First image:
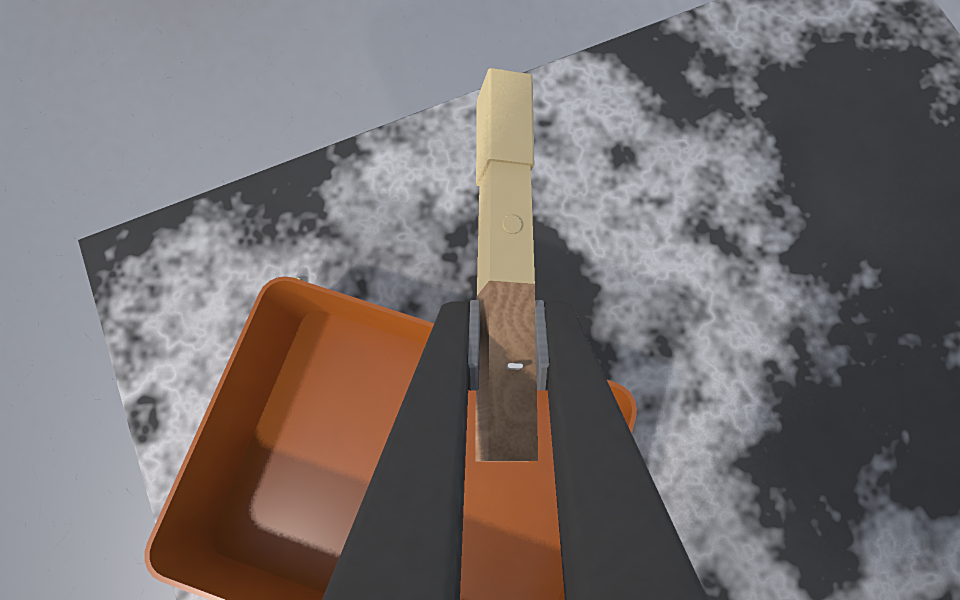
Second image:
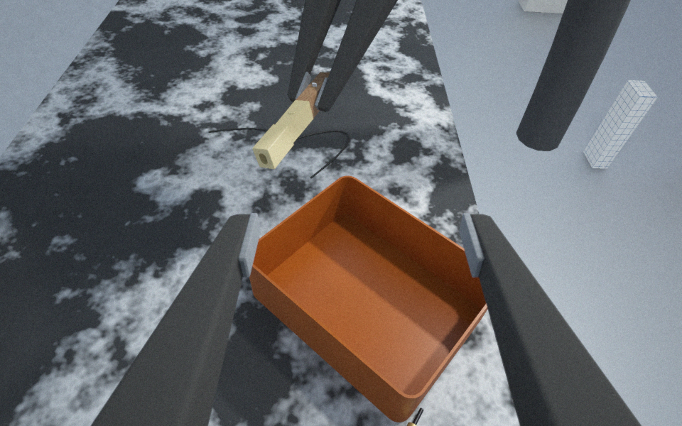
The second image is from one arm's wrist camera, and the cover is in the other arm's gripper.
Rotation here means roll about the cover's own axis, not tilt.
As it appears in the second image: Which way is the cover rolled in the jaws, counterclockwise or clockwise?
Counterclockwise
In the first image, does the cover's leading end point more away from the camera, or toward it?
Away
